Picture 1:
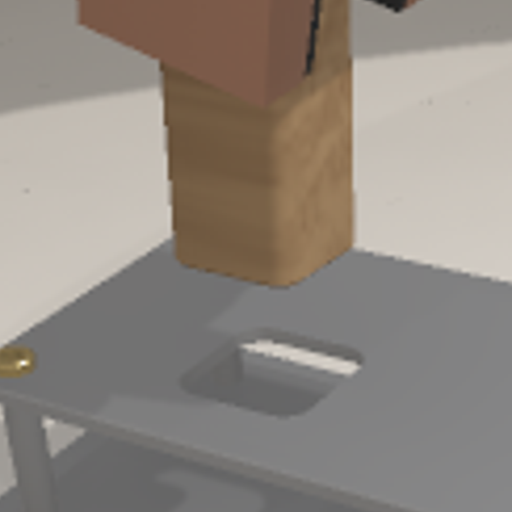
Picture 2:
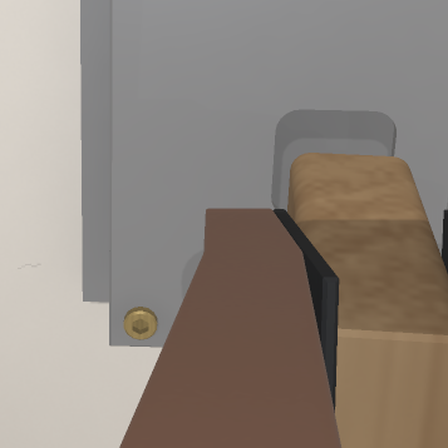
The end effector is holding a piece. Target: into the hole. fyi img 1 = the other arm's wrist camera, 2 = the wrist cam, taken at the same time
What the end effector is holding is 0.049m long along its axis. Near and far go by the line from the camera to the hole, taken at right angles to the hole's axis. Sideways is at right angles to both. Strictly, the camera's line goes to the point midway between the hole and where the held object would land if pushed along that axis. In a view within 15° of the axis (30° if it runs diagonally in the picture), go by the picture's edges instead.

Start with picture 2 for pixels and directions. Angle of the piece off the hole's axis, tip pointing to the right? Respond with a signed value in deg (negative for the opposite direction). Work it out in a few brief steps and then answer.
Tip at (346,206)
30 mm back along its center line: (368,312)
If it were straight, that would be at (382,314)
The difference has a component of 13.0 px to the left
At about 8.28 px/mm, that's 13.0 / 8.28 = 1.6 mm
Its rear end leans asin(1.6 / 30) = 3° that way, so its tip points to the right
Final answer: 3
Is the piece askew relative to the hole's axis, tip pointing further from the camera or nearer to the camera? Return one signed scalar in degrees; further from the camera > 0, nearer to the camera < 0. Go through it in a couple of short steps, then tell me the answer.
Tip at (346,206)
30 mm back along its center line: (368,312)
If it were straight, that would be at (382,314)
The difference has a component of 5.5 px nearer to the camera
At about 7.03 px/mm, that's 5.5 / 7.03 = 0.8 mm
Its rear end leans asin(0.8 / 30) = 2° that way, so its tip points further from the camera
Final answer: 2
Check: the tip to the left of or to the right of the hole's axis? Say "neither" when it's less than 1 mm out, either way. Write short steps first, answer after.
Tip at (346,206), hole at (333,165)
Gap along the axis ≈ 16.2 mm
Pushed straight in, it lands at (331,163)
Its miss has a component of 0.1 px to the left
Scale that way ≈ 6.24 px/mm
Offset = 0.1 / 6.24 = 0.0 mm
Final answer: neither
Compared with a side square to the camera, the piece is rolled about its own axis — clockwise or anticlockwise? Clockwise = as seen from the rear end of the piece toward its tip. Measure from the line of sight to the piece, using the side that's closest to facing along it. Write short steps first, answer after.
Across its tip, its midline runs from (291,203) to (402,209)
Square to the camera, that would run from (292,216) to (401,196)
So it's rolled about 15° clockwise
Final answer: Clockwise
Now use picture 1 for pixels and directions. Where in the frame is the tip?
(265,254)
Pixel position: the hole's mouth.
(272,370)
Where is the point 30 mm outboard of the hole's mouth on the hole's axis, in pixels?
(252,146)
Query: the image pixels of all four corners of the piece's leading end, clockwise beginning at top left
(172,263), (247,220), (356,245), (286,290)
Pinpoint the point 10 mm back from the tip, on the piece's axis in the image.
(262,175)
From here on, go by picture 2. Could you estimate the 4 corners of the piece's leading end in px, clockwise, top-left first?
(295,154), (407,159), (396,258), (288,252)
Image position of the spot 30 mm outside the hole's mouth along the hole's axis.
(362,254)
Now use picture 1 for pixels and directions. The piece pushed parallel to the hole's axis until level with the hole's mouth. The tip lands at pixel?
(276,370)
